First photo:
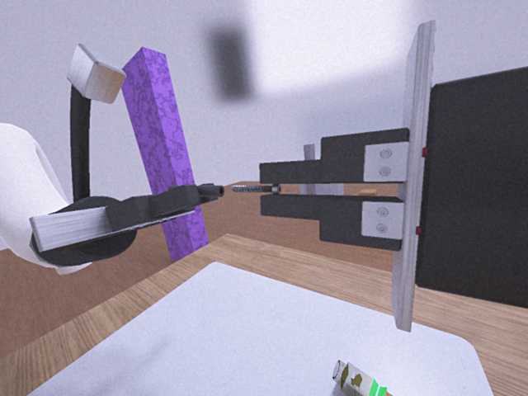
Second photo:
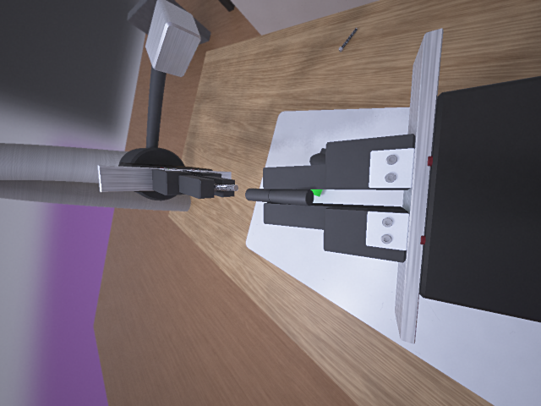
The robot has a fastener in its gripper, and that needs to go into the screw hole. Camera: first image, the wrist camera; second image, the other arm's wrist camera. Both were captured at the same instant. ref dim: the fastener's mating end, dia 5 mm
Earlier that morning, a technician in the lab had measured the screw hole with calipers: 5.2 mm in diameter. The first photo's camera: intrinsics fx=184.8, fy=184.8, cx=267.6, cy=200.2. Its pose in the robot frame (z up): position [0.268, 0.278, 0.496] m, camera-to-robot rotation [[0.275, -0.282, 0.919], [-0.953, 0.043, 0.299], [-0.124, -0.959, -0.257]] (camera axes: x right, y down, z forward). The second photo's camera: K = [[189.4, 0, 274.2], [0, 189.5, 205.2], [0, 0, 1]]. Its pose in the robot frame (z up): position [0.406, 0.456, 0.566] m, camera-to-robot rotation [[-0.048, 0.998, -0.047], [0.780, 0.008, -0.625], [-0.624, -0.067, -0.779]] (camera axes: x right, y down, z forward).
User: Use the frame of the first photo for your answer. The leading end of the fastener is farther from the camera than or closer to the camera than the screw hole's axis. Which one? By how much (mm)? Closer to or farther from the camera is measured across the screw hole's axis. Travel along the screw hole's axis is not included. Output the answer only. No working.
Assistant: Closer, 5 mm
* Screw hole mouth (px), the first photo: [221, 191]
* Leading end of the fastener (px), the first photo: [233, 189]
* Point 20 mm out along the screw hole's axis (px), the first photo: [244, 191]
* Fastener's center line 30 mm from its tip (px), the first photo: [272, 189]
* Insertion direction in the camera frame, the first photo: [-0.94, -0.02, 0.35]
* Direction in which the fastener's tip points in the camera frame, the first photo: [-0.94, -0.02, 0.35]
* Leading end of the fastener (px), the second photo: [236, 187]
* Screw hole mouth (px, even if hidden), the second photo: [250, 194]
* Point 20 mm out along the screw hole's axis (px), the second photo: [233, 193]
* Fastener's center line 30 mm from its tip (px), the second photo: [215, 187]
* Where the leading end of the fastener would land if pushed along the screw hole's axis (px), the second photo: [247, 188]
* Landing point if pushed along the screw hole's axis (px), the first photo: [217, 189]
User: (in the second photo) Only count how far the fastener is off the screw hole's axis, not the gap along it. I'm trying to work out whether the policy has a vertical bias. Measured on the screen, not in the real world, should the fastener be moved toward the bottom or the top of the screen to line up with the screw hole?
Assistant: Bottom
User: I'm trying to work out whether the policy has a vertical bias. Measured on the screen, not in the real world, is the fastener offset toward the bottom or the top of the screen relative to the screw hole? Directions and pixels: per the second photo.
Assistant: Top
